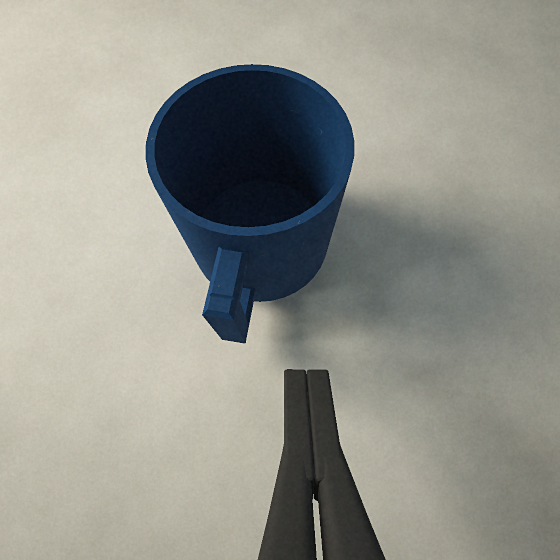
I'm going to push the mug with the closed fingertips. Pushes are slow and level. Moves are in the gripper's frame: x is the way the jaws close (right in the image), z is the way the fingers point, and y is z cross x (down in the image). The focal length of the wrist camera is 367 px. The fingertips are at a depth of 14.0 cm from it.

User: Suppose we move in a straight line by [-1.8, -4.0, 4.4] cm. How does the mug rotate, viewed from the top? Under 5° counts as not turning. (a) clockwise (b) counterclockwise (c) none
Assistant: c

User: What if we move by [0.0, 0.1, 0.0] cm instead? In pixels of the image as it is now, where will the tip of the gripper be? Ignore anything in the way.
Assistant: [305, 382]

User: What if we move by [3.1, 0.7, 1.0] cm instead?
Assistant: [377, 374]

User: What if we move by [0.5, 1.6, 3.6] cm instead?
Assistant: [310, 350]

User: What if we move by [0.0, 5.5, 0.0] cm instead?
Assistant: [300, 470]
